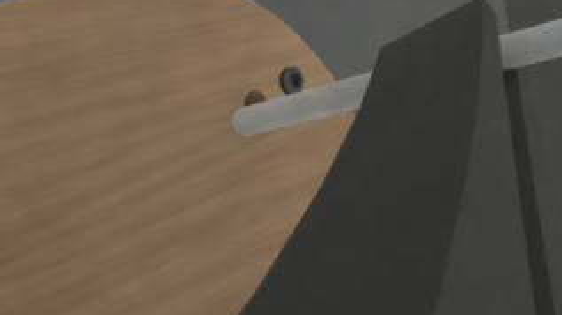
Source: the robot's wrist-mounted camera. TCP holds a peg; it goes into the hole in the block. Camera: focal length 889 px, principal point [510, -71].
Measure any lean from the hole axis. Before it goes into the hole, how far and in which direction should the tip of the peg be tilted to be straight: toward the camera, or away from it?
2° toward the camera
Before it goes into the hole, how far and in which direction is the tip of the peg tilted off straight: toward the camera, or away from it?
2° away from the camera
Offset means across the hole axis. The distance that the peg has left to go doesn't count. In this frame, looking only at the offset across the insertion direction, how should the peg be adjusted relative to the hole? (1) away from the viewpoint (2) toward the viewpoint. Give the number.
1
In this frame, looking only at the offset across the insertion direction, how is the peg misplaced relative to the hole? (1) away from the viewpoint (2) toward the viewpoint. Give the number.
2
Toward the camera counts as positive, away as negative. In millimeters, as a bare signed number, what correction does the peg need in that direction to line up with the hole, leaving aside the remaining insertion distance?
-2.9
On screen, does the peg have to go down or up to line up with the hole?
Up
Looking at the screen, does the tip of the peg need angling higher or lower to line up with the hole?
Higher
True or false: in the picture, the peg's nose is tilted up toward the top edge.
False
